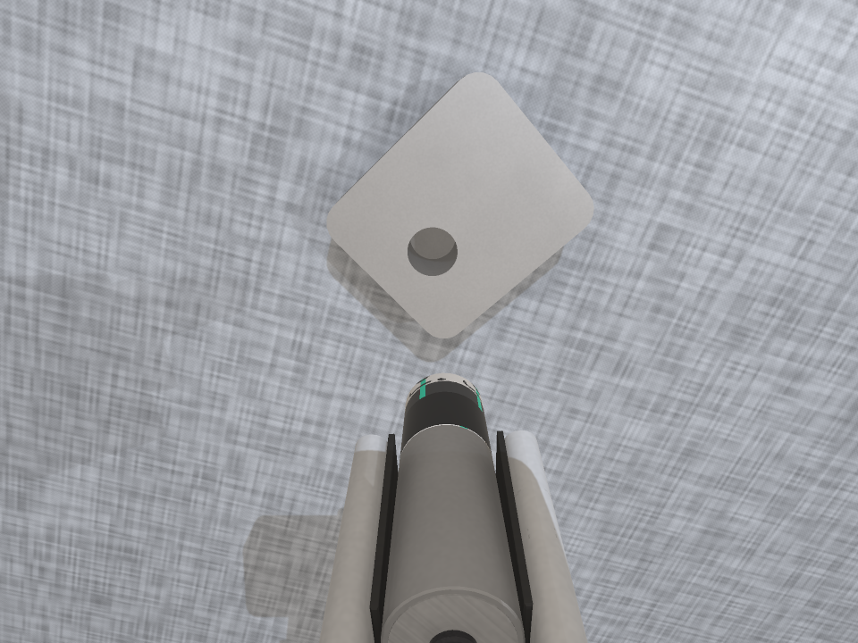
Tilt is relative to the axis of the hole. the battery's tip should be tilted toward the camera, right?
yes

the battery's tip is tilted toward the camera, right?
no

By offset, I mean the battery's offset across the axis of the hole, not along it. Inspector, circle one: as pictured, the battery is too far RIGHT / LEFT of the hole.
Right

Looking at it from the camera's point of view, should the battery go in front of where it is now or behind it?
front

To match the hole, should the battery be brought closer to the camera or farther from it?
Closer

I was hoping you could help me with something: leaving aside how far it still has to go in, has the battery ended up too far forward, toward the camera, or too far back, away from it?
back
